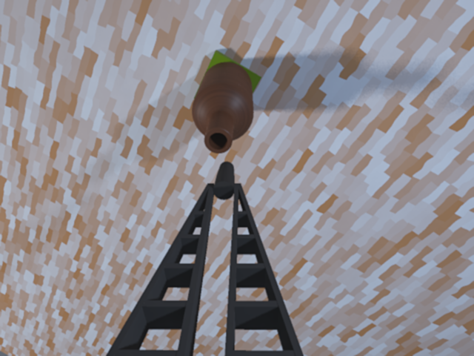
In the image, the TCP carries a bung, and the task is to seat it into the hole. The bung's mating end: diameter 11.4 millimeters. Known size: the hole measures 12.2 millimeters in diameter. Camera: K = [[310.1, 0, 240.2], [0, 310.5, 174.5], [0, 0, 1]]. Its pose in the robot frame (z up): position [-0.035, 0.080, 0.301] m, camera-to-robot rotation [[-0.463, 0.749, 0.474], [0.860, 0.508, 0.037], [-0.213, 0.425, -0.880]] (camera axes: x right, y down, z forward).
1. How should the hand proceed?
Swing the bung's back end 5° further from the camera, pivoting on its tip. Shift the bung 8 mm to the left and 14 mm nearer to the camera. Then slide it straight in.
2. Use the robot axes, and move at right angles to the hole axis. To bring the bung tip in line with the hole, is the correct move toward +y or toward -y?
-y
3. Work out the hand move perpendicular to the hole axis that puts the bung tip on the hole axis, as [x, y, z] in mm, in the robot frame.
[-10.9, -11.7, 2.7]
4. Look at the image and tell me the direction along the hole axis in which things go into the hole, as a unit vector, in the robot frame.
[0.00, -0.23, -0.97]
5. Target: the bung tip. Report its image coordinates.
(226, 168)
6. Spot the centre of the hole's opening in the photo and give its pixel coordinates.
(218, 141)
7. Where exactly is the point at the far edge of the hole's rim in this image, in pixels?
(217, 149)
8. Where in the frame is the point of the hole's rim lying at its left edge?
(208, 140)
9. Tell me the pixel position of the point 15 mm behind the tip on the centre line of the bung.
(225, 178)
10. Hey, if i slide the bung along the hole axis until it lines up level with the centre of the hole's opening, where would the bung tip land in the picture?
(227, 162)
